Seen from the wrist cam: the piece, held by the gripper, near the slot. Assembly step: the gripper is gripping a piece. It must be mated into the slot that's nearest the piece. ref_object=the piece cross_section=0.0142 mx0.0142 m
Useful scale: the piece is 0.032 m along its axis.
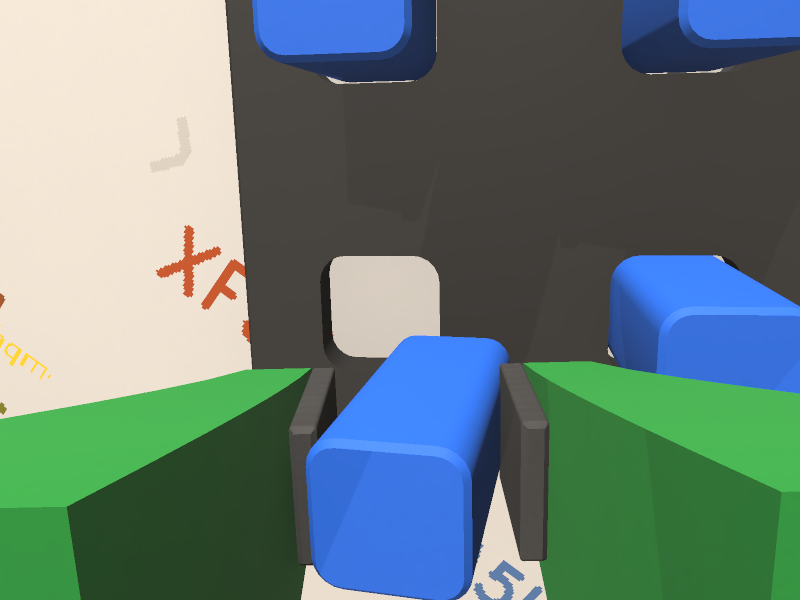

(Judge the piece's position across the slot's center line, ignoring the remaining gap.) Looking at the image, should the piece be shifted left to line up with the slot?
Yes

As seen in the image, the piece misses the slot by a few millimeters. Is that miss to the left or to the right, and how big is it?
To the right, 11.7 mm

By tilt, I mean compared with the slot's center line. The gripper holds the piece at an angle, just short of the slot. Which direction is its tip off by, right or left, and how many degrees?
Right, 7.0 degrees

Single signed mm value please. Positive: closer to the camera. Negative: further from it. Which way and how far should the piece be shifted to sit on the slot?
5.4

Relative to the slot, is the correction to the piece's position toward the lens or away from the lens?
Toward the lens

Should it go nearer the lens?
Yes
